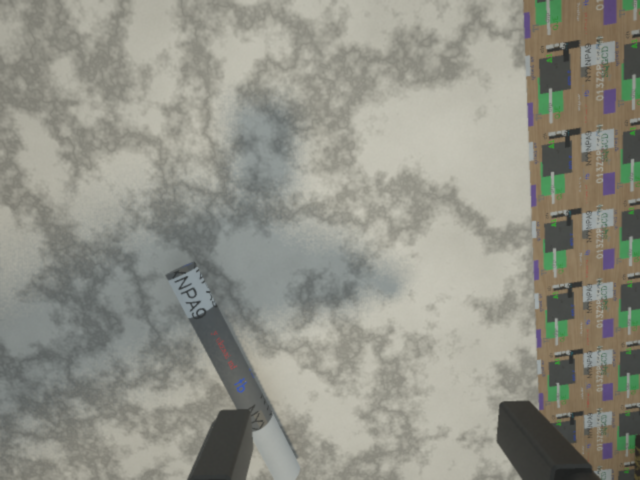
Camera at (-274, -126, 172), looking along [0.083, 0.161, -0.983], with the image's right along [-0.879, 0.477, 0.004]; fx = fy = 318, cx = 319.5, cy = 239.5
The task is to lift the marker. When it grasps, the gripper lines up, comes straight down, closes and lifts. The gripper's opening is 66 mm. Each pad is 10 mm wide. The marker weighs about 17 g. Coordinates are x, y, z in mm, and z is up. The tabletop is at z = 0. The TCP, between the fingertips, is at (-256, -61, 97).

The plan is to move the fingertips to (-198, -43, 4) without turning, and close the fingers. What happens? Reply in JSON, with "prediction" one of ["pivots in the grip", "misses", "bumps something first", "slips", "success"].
{"prediction": "success"}

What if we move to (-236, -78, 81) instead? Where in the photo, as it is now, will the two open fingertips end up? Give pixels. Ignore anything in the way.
(181, 377) and (390, 371)

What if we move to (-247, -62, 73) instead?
(243, 386) and (433, 380)

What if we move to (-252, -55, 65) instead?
(268, 382) and (445, 376)

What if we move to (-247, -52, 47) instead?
(268, 366) and (422, 361)

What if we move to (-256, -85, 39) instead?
(252, 286) and (403, 282)

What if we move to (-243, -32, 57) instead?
(281, 423) and (441, 418)
